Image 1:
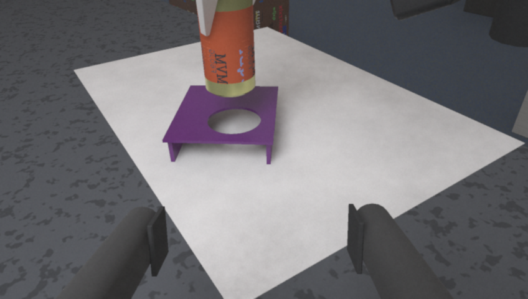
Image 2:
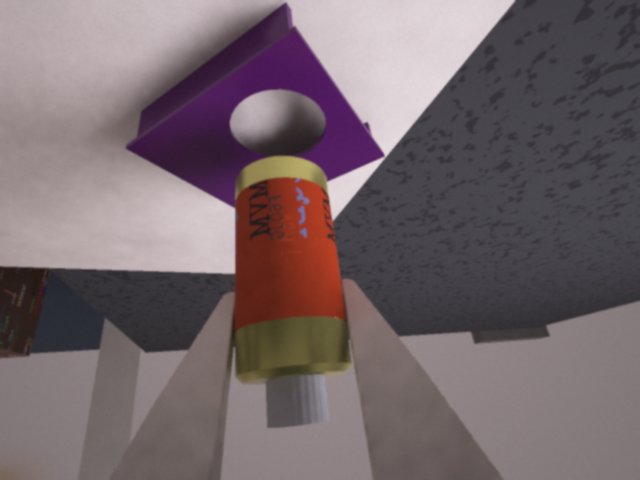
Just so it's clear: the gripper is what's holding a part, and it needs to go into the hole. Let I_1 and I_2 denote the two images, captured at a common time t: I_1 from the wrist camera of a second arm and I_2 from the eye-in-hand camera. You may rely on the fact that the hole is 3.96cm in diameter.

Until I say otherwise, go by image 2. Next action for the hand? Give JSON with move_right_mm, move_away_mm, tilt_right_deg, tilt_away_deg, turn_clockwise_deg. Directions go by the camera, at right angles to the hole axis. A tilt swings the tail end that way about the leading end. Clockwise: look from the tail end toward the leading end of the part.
{"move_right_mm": 0.4, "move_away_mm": -1.4, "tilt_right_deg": 0, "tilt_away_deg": 0, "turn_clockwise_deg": 0}
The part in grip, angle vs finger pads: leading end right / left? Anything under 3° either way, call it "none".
none
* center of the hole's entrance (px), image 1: (234, 119)
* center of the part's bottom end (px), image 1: (230, 87)
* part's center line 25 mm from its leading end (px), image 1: (228, 53)
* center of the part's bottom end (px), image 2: (281, 181)
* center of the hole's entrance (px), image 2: (279, 129)
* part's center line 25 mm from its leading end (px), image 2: (285, 239)
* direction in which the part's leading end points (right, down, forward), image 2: [-0.11, -0.90, 0.43]
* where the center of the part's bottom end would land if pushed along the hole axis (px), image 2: (278, 131)
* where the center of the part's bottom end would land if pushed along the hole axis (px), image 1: (233, 118)
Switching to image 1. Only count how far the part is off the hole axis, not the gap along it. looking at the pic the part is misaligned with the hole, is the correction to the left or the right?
to the right
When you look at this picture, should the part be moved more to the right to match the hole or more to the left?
right
